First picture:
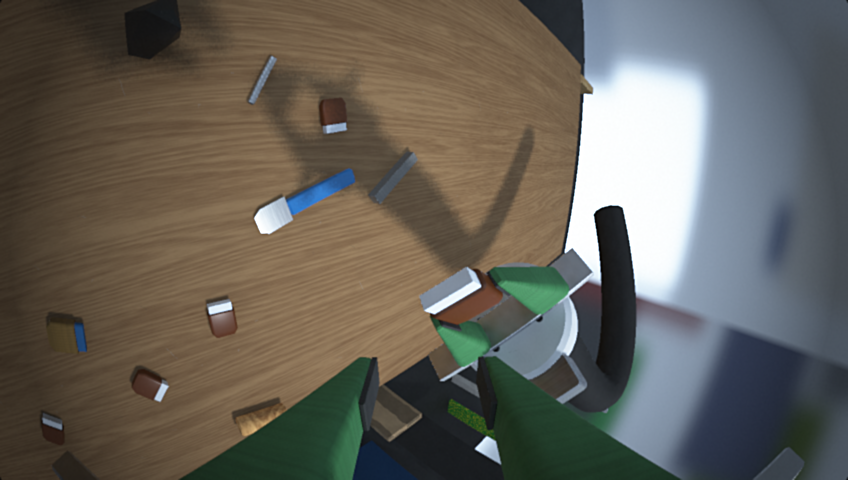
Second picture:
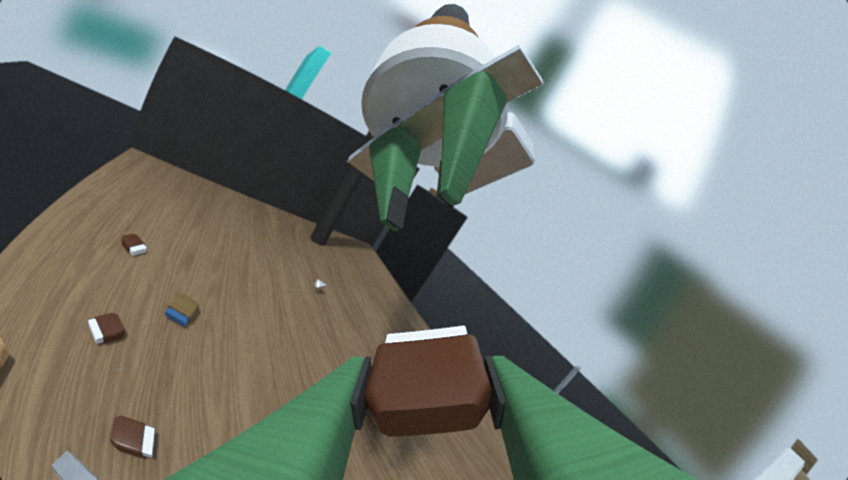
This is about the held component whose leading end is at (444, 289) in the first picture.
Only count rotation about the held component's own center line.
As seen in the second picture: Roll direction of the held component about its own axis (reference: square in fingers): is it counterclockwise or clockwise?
Counterclockwise
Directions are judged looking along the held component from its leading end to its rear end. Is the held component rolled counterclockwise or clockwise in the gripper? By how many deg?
Clockwise, 7°
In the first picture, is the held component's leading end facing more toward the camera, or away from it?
Toward
